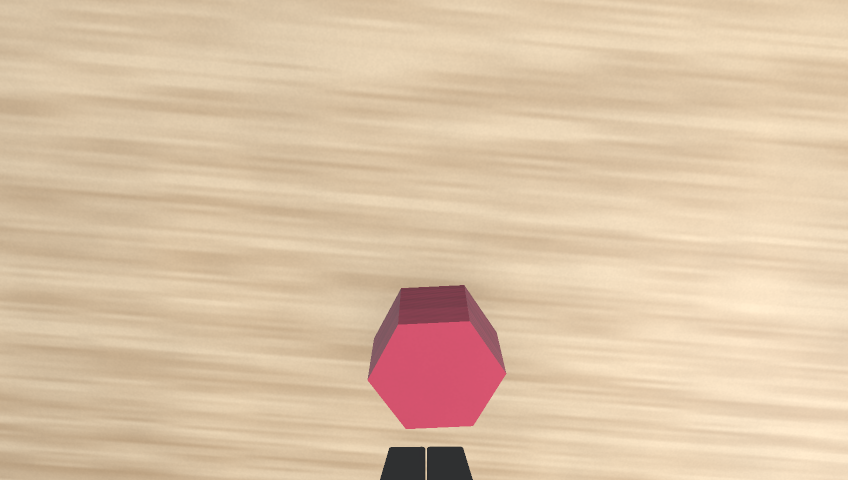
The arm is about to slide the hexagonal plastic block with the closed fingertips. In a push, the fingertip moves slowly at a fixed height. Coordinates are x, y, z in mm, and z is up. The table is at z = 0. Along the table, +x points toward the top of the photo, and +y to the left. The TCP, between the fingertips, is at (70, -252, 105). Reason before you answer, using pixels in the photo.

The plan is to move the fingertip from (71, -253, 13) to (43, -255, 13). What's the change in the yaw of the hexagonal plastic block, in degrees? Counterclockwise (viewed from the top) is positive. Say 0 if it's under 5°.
Center of mass: (435, 354)
Path: (429, 241) to (434, 331)
The line of the push goes through the center of mass.
That leaves almost no lever to turn it.
Answer: 0
